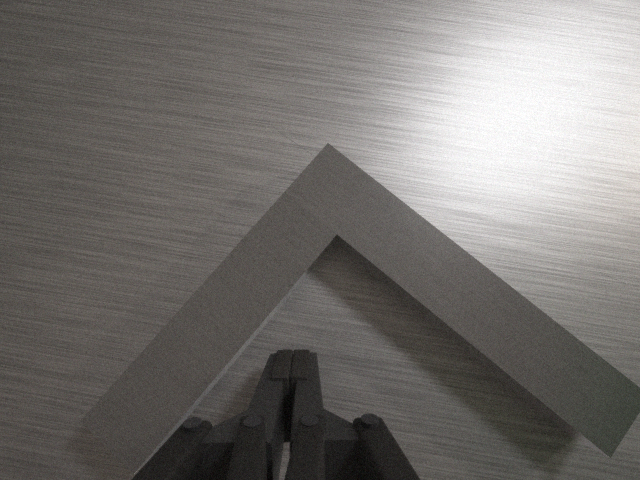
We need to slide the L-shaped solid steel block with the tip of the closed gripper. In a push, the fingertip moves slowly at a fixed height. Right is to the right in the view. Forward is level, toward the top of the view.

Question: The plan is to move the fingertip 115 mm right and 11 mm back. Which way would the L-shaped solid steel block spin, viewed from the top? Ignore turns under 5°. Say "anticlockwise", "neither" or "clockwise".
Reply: anticlockwise

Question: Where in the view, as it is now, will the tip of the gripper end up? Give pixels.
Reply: (601, 408)

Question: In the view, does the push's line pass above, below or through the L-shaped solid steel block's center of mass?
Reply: Below it
